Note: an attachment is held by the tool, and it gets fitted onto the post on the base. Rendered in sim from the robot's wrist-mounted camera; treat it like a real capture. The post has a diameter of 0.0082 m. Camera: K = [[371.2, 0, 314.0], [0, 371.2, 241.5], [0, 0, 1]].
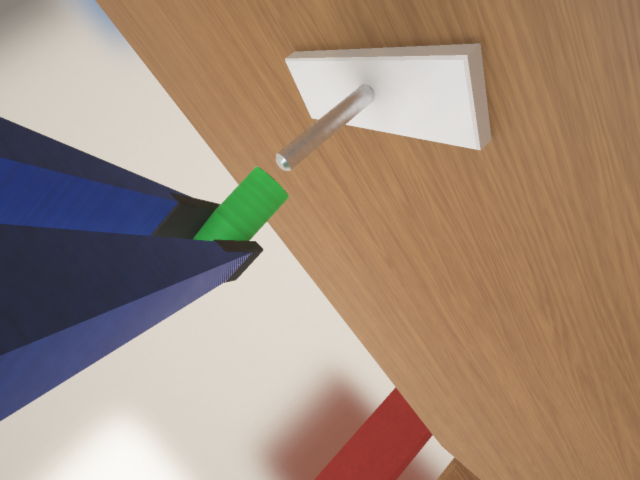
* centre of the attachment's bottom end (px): (272, 181)
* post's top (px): (280, 164)
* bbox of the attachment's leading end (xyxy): [256, 165, 289, 197]
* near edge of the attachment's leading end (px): (275, 180)
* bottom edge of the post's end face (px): (284, 170)
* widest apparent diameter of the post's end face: 14 px
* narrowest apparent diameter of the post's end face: 4 px
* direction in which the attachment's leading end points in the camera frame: [0.66, -0.74, 0.08]
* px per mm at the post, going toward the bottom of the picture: 2.7
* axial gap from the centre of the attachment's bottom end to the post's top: 7.1 mm
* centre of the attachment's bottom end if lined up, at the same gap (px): (266, 176)
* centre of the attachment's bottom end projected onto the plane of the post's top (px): (286, 170)
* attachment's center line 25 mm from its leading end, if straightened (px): (220, 225)

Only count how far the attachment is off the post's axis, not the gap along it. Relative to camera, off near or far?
Near

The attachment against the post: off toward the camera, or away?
toward the camera

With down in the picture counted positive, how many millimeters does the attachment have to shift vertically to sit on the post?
-3.1 mm

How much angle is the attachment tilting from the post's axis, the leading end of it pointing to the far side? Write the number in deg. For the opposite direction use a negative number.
-8

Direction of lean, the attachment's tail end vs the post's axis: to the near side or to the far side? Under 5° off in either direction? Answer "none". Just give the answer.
far side

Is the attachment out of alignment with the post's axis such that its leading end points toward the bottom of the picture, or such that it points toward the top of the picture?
up

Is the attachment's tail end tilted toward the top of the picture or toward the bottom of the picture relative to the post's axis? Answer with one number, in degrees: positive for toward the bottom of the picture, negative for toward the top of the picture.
7
